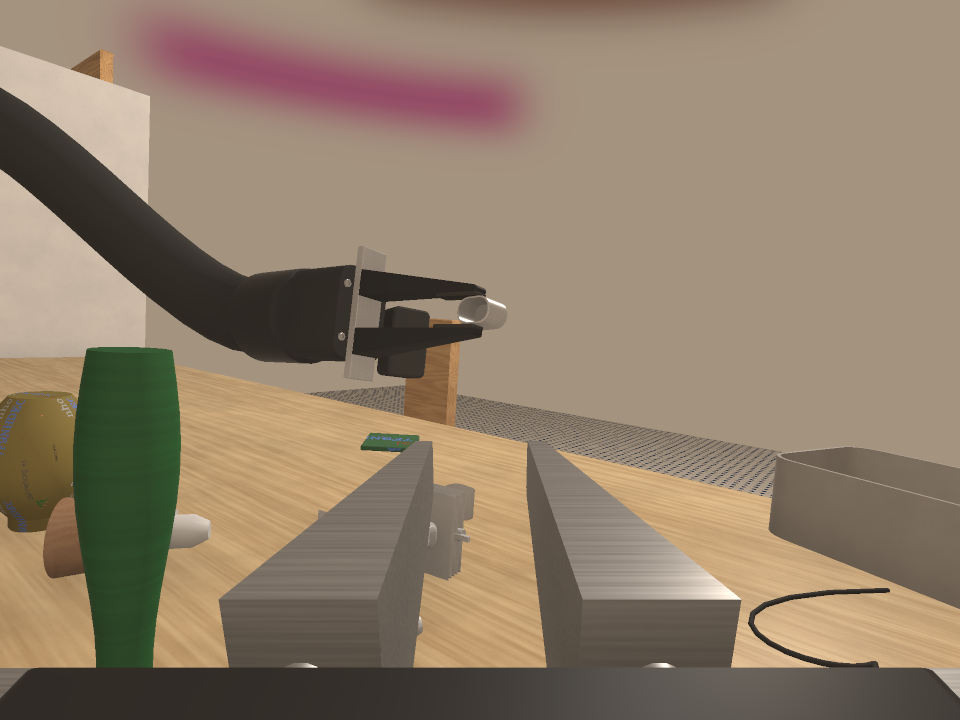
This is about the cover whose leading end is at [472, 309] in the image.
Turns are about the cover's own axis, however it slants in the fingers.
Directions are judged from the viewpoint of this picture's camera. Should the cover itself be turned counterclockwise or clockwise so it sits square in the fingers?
clockwise
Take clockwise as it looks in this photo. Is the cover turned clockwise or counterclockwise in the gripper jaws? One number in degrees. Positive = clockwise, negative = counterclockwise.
-4.3
